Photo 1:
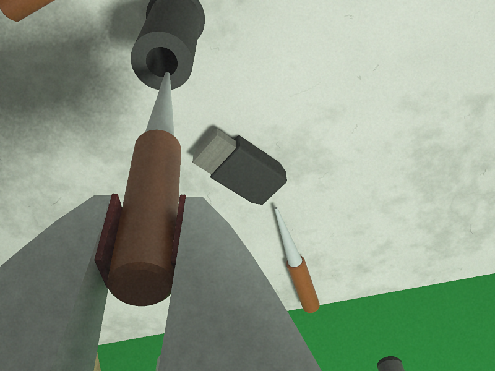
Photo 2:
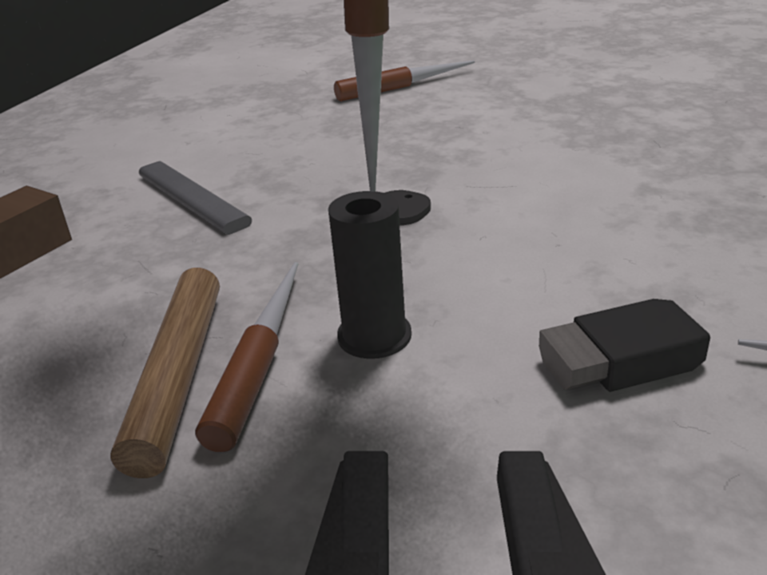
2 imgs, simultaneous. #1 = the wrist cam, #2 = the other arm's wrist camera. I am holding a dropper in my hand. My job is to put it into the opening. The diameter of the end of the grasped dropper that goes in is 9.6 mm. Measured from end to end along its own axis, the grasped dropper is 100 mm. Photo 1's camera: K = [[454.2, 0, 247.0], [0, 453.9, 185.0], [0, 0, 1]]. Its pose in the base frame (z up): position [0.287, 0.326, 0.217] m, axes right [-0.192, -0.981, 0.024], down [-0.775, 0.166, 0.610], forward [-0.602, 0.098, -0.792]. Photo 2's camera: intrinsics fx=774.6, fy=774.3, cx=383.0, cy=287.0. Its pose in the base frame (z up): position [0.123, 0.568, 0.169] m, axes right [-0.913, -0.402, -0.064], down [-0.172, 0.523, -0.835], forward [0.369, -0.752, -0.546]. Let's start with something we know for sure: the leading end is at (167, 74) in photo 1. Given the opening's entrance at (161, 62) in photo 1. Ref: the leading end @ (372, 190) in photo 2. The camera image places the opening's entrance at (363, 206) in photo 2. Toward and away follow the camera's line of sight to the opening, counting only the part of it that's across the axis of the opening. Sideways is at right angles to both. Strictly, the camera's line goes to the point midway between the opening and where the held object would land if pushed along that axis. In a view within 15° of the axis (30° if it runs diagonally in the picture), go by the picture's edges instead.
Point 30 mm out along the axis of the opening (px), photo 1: (150, 98)
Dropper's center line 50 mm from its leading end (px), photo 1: (158, 148)
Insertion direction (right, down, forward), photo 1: [-0.02, -0.61, 0.79]
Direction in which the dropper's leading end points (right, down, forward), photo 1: [-0.09, -0.61, 0.79]
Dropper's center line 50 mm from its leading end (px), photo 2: (367, 31)
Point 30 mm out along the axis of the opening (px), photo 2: (355, 119)
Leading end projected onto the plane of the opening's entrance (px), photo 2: (373, 205)
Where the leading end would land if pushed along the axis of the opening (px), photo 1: (168, 68)

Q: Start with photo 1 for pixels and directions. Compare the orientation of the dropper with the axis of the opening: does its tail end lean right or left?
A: Right

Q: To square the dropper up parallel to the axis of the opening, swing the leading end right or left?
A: Right

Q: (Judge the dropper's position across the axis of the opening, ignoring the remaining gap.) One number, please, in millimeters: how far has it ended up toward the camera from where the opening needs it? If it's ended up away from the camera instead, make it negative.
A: -2 mm

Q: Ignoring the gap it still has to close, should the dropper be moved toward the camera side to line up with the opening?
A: Yes

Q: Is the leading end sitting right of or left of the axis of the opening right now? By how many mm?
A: Right, 3 mm

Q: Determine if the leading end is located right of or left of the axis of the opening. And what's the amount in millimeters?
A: Right, 3 mm

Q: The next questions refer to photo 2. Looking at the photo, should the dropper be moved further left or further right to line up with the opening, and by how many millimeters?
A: Further left, 4 mm

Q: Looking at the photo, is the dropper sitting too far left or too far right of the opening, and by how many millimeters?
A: Too far right, 4 mm
